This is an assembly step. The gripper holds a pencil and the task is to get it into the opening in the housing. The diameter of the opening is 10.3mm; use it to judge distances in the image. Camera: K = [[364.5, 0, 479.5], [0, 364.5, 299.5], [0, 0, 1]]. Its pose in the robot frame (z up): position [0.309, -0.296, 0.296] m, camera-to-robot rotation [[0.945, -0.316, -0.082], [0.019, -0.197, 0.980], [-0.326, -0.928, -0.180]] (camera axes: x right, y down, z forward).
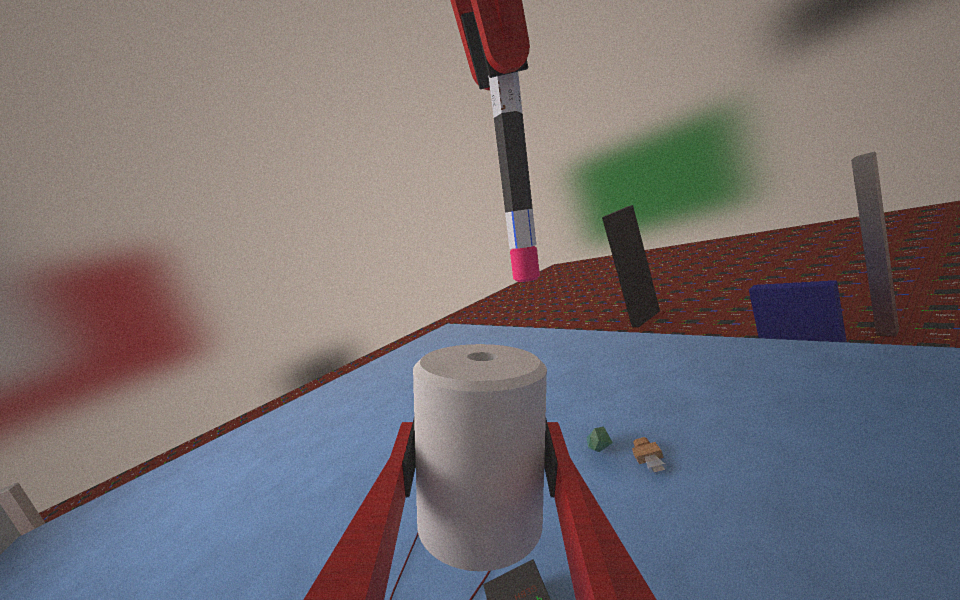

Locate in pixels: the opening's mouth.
[482, 356]
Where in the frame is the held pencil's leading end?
[526, 279]
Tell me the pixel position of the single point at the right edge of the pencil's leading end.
[537, 278]
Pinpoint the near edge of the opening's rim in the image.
[481, 361]
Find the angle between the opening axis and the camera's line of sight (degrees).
73.2°
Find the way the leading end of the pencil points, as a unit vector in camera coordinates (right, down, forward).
[0.14, 0.97, 0.20]
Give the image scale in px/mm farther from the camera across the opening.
0.9
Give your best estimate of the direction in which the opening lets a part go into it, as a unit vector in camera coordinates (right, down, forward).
[0.00, 0.99, 0.14]
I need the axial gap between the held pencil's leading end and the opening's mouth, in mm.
24.8 mm
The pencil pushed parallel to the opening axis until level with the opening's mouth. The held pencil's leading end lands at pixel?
[525, 345]
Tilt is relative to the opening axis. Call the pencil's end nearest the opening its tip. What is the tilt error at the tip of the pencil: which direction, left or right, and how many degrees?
Right, 7.6°
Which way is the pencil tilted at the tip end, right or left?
Right
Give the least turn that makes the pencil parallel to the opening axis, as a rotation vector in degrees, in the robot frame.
[-4, 8, 1]
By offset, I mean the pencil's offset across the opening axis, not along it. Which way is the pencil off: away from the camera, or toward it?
away
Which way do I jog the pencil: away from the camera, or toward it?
toward
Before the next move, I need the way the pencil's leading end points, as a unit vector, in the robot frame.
[-0.19, 0.01, -0.98]
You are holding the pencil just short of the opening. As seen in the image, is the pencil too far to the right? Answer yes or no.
Yes
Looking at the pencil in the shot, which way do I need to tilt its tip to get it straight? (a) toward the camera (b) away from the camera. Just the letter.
a
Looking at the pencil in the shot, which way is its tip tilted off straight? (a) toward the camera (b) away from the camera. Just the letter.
b
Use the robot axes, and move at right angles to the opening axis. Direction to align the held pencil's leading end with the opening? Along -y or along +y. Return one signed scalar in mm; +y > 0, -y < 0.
-15.0
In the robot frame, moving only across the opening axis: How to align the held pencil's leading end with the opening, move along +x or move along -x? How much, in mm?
-x, 15.1 mm
